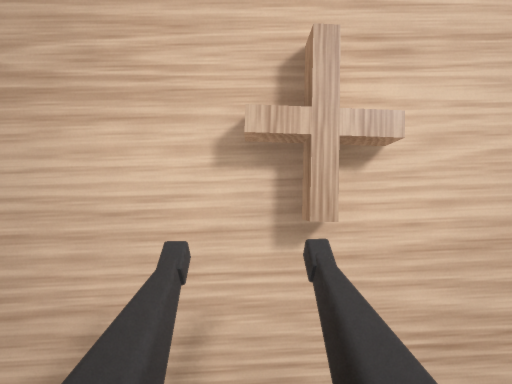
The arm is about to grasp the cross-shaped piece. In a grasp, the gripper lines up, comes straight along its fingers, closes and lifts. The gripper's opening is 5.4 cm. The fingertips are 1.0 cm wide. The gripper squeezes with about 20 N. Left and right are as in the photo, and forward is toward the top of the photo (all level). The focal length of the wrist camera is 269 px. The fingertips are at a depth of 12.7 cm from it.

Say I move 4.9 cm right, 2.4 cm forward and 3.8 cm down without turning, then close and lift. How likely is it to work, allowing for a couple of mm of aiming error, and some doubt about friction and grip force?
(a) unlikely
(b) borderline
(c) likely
b
